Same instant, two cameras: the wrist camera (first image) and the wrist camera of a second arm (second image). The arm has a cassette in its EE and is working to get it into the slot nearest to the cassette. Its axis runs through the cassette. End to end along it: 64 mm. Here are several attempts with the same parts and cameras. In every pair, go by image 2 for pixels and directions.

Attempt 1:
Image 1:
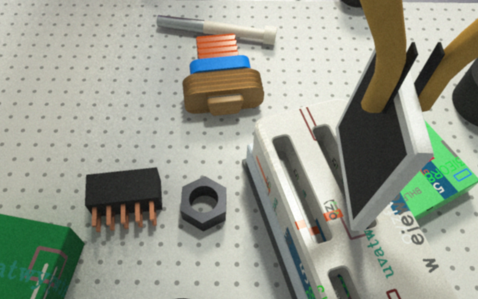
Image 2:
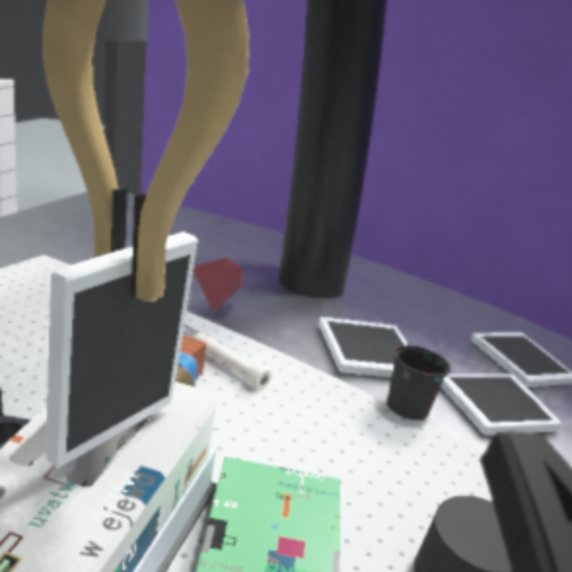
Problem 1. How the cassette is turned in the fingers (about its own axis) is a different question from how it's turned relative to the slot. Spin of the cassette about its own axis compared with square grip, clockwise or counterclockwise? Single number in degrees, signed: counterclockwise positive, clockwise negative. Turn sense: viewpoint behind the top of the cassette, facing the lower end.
0.0
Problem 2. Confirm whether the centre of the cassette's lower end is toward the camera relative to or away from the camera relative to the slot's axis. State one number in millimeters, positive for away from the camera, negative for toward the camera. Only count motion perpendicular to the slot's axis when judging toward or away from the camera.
-3
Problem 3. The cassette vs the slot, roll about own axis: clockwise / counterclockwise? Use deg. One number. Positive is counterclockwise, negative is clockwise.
-16.8
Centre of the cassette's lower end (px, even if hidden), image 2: (112,430)
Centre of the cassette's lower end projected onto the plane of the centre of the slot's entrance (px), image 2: (112,440)

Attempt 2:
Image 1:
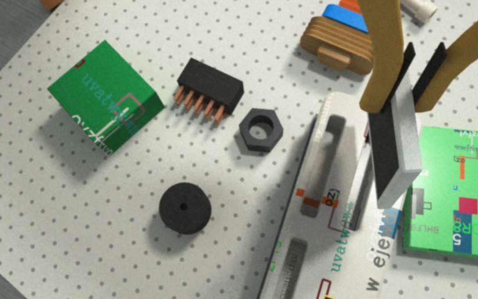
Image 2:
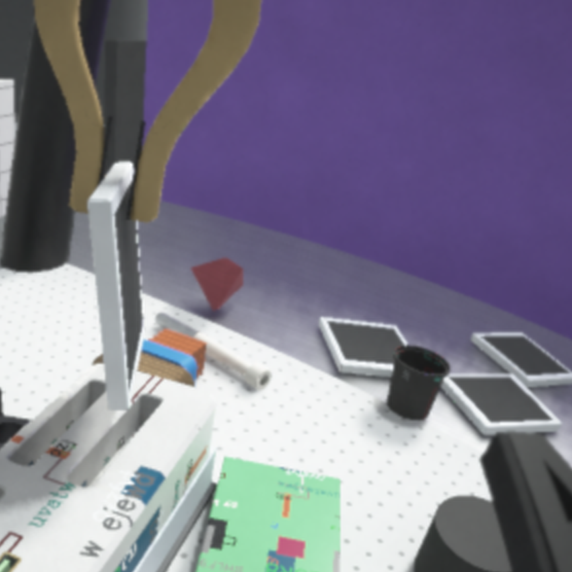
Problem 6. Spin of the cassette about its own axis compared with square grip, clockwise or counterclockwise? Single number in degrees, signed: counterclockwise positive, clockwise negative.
+0.4
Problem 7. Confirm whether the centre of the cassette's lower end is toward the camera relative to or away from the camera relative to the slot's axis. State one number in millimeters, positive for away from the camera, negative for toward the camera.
+6
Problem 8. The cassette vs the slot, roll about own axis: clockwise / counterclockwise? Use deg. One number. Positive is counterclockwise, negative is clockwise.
+19.9
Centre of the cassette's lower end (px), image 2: (128,368)
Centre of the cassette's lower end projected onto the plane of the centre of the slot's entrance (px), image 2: (125,425)

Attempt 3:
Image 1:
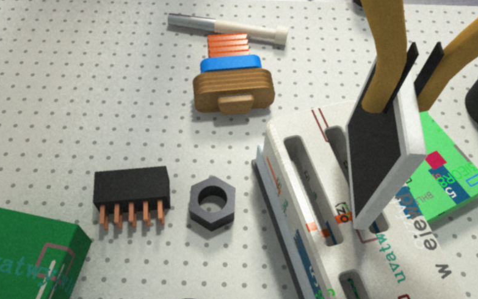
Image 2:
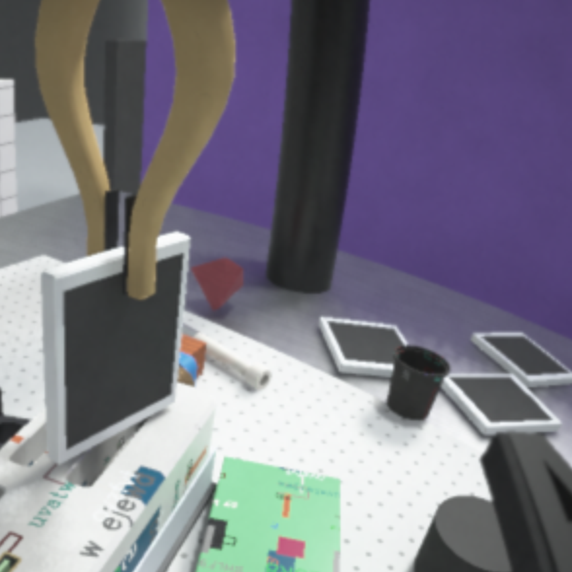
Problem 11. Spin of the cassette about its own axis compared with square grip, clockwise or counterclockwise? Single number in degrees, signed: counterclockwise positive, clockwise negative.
-3.8
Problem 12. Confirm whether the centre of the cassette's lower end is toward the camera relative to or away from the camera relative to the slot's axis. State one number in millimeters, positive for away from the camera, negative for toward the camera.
0
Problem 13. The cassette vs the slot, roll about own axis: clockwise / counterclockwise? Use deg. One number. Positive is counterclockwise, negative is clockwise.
-19.3
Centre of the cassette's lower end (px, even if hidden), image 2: (115,428)
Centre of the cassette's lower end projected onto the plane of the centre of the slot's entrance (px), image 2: (115,435)

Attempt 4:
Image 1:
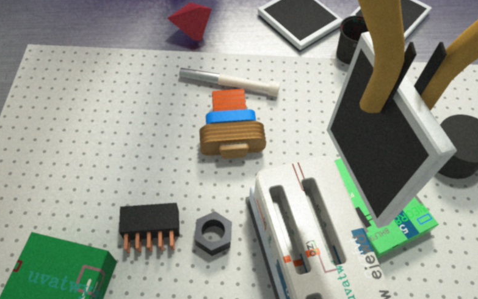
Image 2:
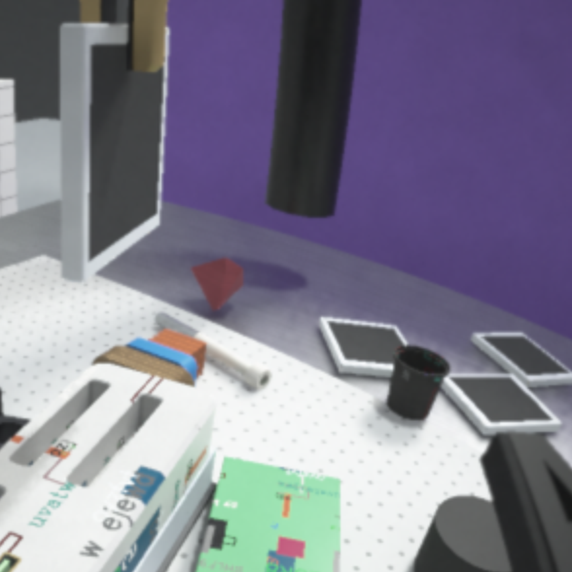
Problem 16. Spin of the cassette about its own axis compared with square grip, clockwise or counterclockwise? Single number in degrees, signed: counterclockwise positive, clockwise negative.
+17.7
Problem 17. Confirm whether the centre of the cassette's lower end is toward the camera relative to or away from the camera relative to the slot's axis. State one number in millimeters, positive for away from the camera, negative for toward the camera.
-5
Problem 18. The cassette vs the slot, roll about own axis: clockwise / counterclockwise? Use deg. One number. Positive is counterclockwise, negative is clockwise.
+3.4
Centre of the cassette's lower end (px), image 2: (115,249)
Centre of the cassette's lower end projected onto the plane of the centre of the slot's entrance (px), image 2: (110,443)
